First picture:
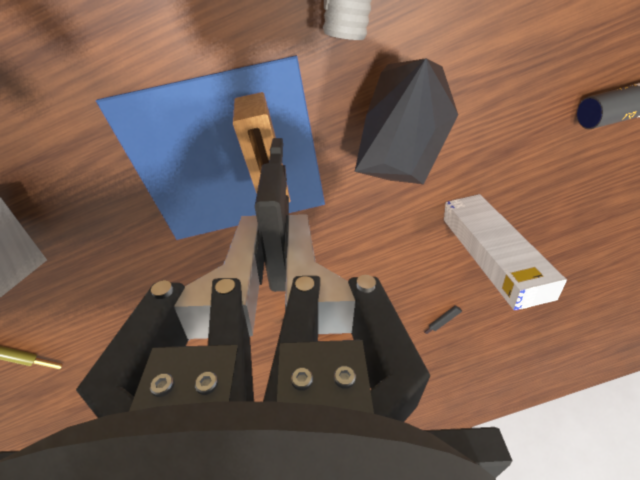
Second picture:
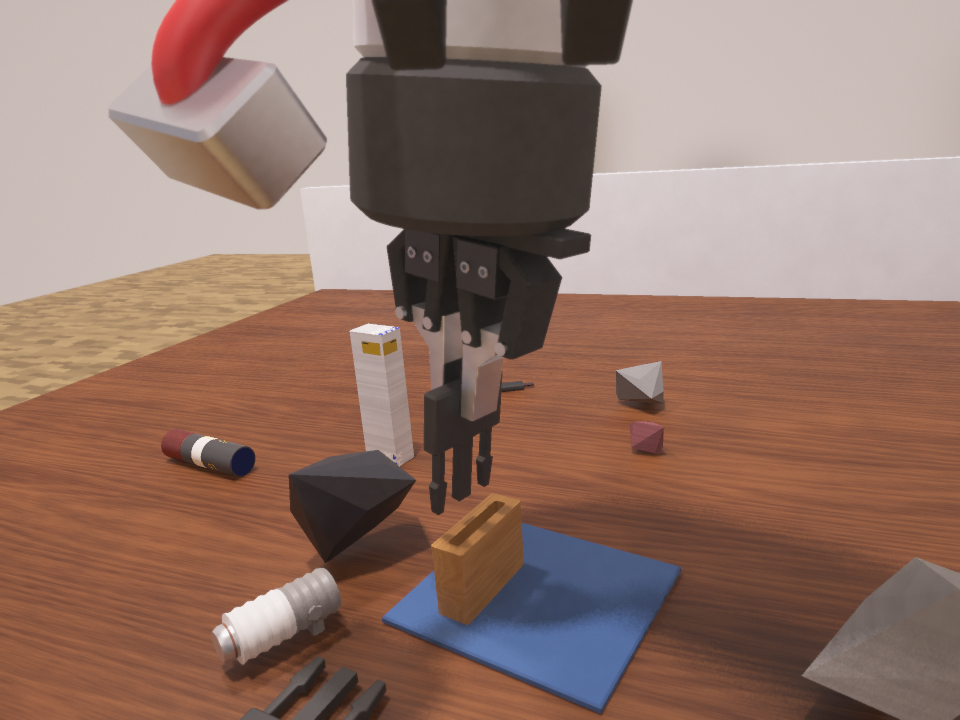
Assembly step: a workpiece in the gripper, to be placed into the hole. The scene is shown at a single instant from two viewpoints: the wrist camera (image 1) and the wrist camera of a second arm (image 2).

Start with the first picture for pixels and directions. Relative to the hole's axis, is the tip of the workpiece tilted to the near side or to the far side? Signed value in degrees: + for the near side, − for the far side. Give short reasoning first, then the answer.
If it were straight, the workpiece would be seen about 28° from end-on
It's seen about 29° from end-on
Its rear end leans 29 - 28 = 1° to the far side, so its tip points to the near side
Answer: 1
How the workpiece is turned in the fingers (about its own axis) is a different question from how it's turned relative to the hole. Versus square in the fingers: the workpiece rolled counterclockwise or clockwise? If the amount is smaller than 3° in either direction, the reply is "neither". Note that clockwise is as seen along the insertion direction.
neither
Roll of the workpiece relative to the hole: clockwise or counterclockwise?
Clockwise
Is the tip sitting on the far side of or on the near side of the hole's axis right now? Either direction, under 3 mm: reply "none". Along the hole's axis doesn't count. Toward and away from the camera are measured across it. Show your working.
The first picture: tip at (281, 171), hole at (264, 165)
The second picture: tip at (461, 497), hole at (478, 522)
Let g be the gap along the axis, d the offset away from the first picture's camera, and s the offset to the right in the first picture
s ≈ 6.9 mm
In the first picture it looks 3.0 mm out along the axis: 0.45 g + 0.89 d - 0.04 s = 3.0
In the second picture it looks 10.2 mm out along the axis: 0.85 g + 0.38 d + 0.36 s = 10.2
Solving: g = 9.6 mm, d = -1.2 mm
Answer: none
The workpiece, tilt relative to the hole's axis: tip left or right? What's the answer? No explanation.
Right
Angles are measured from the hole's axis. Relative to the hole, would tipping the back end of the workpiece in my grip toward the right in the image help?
Yes
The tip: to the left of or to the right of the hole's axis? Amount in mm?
Right, 6.9 mm
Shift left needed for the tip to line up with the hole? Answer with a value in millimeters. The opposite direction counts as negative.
6.9
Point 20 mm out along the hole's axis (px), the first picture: (266, 188)
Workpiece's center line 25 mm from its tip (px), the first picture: (278, 205)
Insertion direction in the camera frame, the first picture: [-0.18, -0.62, 0.76]
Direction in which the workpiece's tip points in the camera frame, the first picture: [-0.05, -0.65, 0.76]
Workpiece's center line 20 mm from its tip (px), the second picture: (462, 453)
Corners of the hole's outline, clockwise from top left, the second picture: (447, 542), (495, 500), (506, 503), (458, 546)
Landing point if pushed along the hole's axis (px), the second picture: (463, 518)
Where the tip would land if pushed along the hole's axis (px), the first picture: (279, 161)
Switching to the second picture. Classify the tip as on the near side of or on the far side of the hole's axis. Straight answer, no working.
Far side
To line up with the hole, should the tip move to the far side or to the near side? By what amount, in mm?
Near side, 3.9 mm
